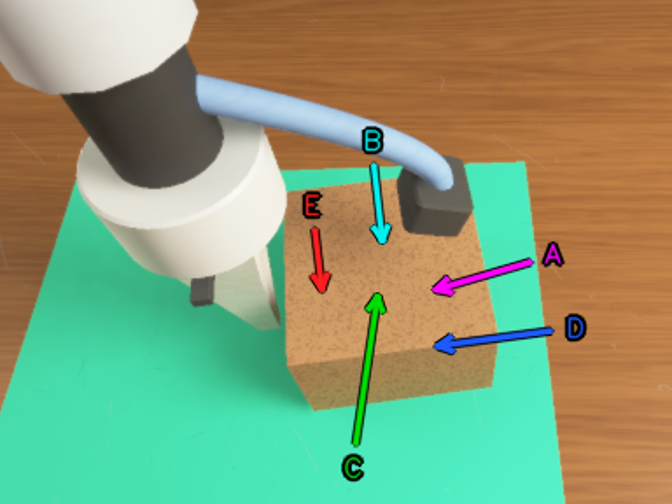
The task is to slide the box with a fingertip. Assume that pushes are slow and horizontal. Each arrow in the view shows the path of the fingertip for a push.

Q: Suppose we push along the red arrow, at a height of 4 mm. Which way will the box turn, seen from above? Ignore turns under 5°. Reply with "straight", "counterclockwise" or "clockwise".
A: counterclockwise

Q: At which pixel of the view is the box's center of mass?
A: (389, 290)

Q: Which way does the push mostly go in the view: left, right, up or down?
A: down

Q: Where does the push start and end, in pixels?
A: From (314, 230) to (321, 289)
